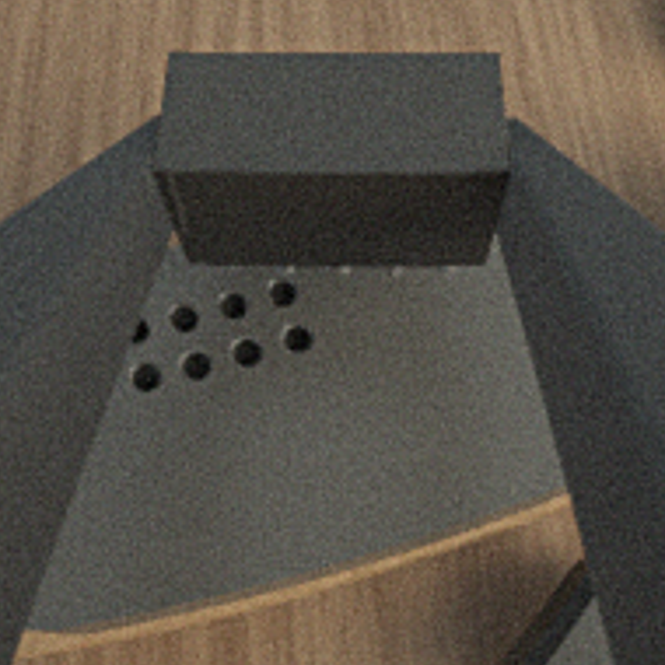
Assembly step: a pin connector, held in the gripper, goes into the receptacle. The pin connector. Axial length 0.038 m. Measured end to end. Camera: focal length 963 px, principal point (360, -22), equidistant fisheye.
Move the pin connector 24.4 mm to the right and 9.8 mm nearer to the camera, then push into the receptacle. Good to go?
No. That move goes the wrong way. Swing the pin connector's tail end 2° to the right, pivoting on its lower end. Twist it 18° anticlockwise, as seen from its tail end. Shift the pin connector 24.4 mm to the left and 9.8 mm nearer to the camera. Then slide it straight in.
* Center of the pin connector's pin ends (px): (338, 242)
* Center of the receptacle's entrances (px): (189, 341)
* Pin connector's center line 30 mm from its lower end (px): (333, 143)
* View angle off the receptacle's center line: 19°
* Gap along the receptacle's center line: 9.1 mm
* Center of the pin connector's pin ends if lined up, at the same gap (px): (182, 321)
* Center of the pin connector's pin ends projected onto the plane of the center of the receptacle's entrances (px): (337, 265)
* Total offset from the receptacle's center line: 26.3 mm
